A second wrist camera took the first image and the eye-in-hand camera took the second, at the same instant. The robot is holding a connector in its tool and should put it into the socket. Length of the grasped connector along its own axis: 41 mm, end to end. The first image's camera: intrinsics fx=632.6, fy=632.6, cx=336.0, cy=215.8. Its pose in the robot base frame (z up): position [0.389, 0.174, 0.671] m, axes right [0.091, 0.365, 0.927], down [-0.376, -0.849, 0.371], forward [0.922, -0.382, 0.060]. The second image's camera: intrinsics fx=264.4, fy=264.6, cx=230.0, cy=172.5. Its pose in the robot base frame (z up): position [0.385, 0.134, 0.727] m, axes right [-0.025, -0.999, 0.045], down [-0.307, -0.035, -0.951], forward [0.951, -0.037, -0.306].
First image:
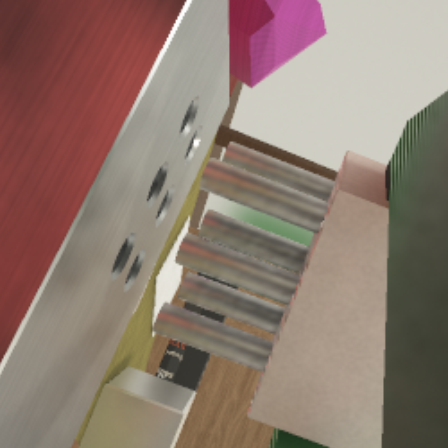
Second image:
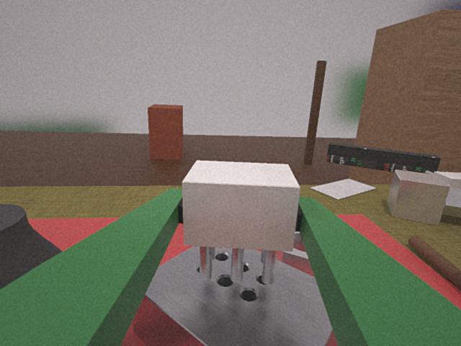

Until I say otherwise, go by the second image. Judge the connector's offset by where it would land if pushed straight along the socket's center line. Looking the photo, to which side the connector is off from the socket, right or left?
Right

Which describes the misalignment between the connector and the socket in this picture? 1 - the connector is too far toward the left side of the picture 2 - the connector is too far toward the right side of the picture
2

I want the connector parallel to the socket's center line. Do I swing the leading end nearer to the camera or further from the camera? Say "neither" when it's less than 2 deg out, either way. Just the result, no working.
neither

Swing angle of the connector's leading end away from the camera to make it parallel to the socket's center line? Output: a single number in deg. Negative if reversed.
-1

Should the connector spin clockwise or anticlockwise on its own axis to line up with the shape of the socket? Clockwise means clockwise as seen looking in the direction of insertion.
Clockwise

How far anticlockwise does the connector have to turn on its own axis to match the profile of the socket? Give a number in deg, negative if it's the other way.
-35

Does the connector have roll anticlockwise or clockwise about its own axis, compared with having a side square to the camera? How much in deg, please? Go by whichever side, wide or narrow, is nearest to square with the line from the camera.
0 deg

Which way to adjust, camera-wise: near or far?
Far.
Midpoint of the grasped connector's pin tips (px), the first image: (193, 234)
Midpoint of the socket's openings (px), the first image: (161, 196)
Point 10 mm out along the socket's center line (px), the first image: (219, 218)
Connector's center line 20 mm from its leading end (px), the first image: (314, 280)
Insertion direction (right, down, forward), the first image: [-0.93, -0.37, -0.06]
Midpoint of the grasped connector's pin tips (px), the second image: (237, 268)
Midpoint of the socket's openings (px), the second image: (233, 273)
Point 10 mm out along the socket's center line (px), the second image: (235, 253)
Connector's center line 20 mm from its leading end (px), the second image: (239, 224)
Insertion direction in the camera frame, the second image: [-0.04, 0.95, 0.31]
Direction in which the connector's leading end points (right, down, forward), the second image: [-0.03, 0.95, 0.31]
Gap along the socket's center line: 7.9 mm
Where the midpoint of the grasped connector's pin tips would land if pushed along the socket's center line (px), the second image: (236, 284)
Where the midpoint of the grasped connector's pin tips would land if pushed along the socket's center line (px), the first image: (145, 215)

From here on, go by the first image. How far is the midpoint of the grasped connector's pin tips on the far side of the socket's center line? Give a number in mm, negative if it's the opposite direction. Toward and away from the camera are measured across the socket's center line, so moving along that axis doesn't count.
-5.7
